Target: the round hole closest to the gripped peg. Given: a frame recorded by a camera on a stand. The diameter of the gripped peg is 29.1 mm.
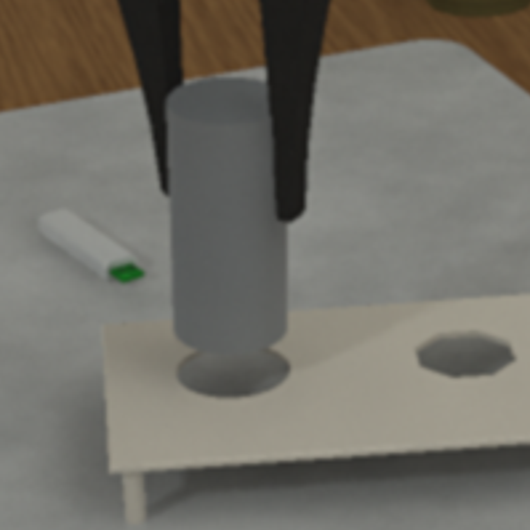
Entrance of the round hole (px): (233,370)
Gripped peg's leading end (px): (230,326)
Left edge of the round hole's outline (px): (175,373)
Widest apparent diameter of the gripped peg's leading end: 114 px
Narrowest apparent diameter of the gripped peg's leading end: 54 px
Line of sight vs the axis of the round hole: 61.8°
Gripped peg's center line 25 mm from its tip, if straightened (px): (226,237)
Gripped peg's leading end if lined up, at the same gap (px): (230,327)
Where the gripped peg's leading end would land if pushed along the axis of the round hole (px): (232,370)
